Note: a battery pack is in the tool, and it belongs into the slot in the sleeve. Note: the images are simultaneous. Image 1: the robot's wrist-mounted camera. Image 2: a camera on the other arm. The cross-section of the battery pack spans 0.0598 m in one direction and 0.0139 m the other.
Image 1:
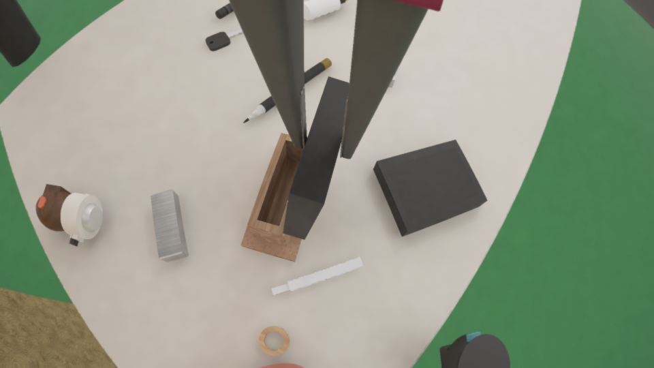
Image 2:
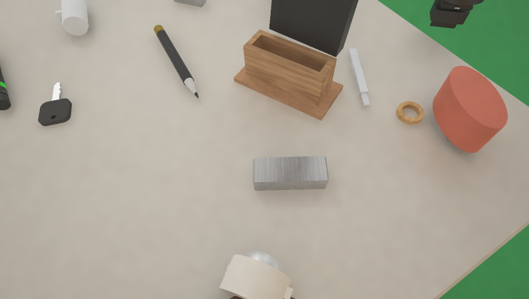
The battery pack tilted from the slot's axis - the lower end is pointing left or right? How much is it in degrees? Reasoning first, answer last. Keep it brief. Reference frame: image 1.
Lower end at (307, 192)
50 mm back along its center line: (317, 160)
If it were straight, that would be at (308, 153)
The difference has a component of 8.6 px right
At about 2.02 px/mm, that's 8.6 / 2.02 = 4.3 mm
Its upper end leans asin(4.3 / 50) = 5° that way, so its lower end points left
Answer: left, 5 deg
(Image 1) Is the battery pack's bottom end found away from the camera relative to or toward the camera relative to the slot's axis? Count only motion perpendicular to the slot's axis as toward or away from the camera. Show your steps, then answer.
Image 1: lower end at (307, 192), slot at (282, 180)
Image 2: lower end at (305, 38), slot at (289, 52)
Let g be the gap along the axis, d the offset away from image 1's camera, and s the offset to the right in image 1
s ≈ 15.5 mm
In image 1 it looks -9.7 mm out along the axis: 0.42 g + 0.9 d - 0.08 s = -9.7
In image 2 it looks 10.7 mm out along the axis: 0.76 g + 0.09 d + 0.64 s = 10.7
Solving: g = 2.3 mm, d = -10.5 mm
Answer: toward
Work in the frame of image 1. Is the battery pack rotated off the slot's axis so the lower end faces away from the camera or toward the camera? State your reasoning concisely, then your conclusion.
Lower end at (307, 192)
50 mm back along its center line: (317, 160)
If it were straight, that would be at (308, 153)
The difference has a component of 7.2 px toward the camera
At about 1.77 px/mm, that's 7.2 / 1.77 = 4.1 mm
Its upper end leans asin(4.1 / 50) = 5° that way, so its lower end points away from the camera
Answer: away
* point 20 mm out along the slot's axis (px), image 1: (280, 166)
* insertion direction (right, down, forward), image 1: [-0.07, 0.41, 0.91]
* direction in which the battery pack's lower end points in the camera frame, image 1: [-0.16, 0.34, 0.93]
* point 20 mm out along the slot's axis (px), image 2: (290, 30)
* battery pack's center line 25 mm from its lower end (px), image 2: (311, 9)
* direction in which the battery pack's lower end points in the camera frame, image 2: [-0.07, 0.59, 0.81]
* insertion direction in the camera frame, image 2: [0.03, 0.53, 0.85]
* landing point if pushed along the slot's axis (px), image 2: (305, 41)
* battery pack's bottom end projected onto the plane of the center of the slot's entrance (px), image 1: (306, 193)
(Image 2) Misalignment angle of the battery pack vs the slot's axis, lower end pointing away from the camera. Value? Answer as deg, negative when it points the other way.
-4
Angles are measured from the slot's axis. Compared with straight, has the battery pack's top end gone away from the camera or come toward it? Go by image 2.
Away
